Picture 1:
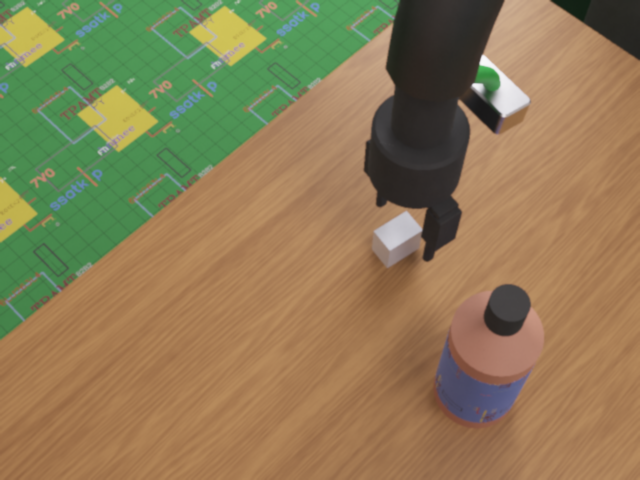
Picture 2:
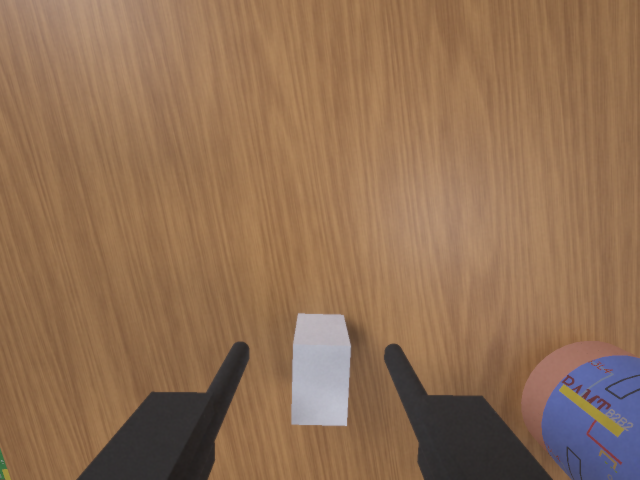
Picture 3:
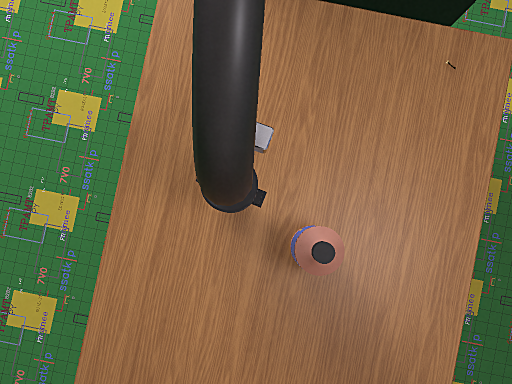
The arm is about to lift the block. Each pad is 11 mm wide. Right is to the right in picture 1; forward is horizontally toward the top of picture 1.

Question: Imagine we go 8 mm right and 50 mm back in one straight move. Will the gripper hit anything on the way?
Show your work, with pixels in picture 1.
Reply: Path of the gripper's tip: (404, 230) to (416, 281)
Height above the table: 22 mm to 22 mm
After 22 mm, a finger hits the block at (388, 222).
Answer: Yes.
